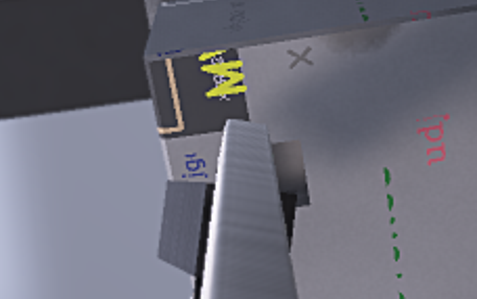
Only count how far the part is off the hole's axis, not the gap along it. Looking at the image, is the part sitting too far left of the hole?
Yes
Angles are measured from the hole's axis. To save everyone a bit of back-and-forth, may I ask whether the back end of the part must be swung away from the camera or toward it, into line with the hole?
Away
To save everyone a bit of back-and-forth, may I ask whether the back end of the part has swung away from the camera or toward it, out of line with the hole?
Toward
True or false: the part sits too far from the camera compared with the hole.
True
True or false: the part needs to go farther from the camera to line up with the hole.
False
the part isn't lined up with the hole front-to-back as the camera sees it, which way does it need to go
forward, toward the camera
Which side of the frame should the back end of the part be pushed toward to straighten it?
Left
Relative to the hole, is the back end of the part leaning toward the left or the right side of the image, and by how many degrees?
Toward the right side, 14 degrees
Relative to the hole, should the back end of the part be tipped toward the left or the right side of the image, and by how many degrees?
Toward the left side, 14 degrees
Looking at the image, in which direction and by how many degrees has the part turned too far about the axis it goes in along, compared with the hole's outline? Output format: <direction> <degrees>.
clockwise 20
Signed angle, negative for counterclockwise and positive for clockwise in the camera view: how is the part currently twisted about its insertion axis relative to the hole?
20°
